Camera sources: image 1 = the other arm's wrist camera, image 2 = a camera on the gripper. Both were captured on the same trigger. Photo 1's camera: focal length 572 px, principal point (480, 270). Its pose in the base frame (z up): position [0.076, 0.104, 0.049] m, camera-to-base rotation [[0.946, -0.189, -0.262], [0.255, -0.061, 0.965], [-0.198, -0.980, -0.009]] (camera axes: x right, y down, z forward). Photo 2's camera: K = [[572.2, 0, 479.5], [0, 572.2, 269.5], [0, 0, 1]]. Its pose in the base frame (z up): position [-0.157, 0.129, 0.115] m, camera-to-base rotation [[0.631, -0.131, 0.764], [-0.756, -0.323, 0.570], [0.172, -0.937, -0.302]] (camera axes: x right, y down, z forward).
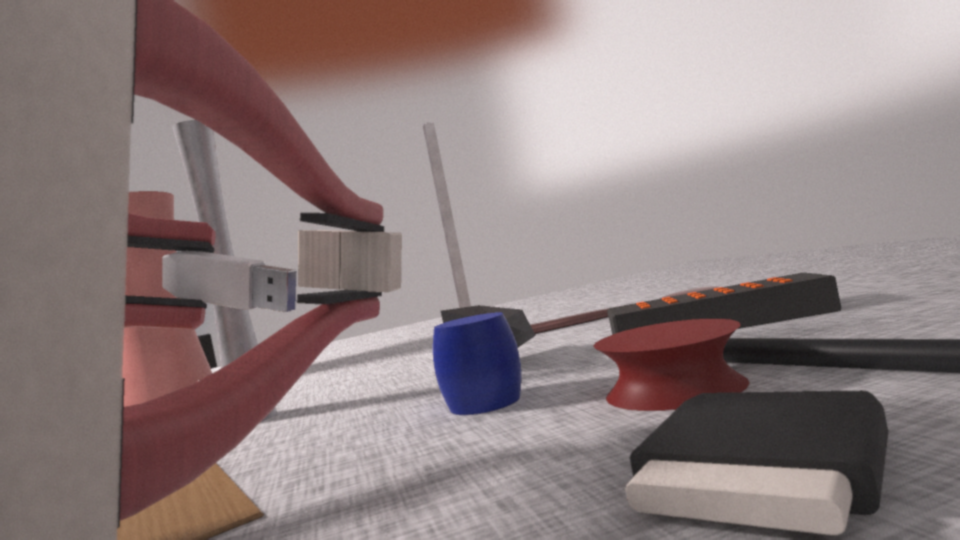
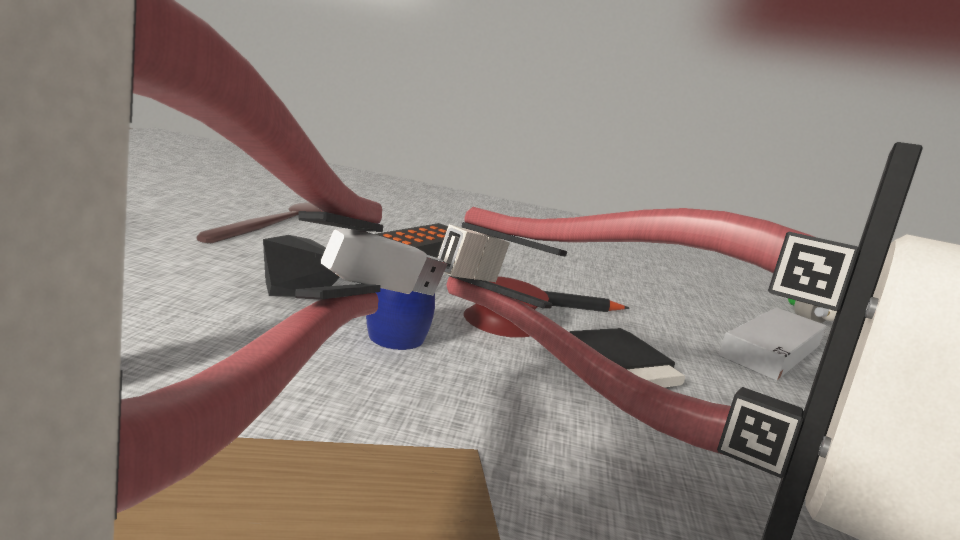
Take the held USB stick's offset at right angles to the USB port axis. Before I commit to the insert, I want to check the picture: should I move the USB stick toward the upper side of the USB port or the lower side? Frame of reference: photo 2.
Move it toward the upper side in the picture.
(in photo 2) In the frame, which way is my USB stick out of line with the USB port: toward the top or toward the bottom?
bottom
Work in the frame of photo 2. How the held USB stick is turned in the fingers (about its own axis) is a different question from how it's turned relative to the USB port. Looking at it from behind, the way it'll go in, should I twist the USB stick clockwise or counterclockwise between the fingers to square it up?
counterclockwise
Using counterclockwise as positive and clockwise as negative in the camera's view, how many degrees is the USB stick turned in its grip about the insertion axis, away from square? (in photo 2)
-20°
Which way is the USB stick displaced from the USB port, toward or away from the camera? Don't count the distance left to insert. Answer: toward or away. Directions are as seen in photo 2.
away
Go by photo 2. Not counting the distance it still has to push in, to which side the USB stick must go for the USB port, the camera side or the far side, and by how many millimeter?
To the camera side, 0.7 mm.
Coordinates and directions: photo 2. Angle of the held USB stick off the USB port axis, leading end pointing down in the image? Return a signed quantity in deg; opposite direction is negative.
5
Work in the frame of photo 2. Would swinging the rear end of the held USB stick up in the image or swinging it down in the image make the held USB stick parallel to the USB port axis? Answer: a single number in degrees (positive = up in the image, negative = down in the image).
-5
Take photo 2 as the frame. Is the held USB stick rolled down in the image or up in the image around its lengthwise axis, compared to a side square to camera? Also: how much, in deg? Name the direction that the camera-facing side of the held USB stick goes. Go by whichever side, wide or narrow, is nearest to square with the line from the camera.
12° down
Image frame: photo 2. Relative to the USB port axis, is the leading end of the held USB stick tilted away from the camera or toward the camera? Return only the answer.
Toward
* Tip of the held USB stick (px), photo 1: (291, 291)
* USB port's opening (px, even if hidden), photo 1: (305, 257)
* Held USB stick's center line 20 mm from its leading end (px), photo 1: (234, 281)
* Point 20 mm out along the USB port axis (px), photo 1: (245, 254)
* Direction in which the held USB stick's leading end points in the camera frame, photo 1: [0.95, 0.13, -0.29]
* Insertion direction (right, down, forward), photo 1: [0.97, 0.05, -0.25]
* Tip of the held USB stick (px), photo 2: (436, 277)
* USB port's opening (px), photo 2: (449, 249)
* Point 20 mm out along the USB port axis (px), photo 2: (410, 242)
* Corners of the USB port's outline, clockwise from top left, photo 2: (450, 230), (460, 234), (448, 269), (438, 264)
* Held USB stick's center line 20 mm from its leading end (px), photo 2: (394, 266)
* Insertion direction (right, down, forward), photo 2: [0.57, 0.09, 0.81]
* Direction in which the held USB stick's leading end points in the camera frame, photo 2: [0.58, 0.18, 0.79]
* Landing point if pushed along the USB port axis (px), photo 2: (443, 278)
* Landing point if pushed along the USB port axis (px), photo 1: (302, 291)
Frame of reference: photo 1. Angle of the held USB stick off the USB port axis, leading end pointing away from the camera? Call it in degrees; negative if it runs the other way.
-2
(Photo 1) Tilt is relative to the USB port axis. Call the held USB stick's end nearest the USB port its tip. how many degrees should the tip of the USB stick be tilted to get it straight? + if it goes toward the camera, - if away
-2°
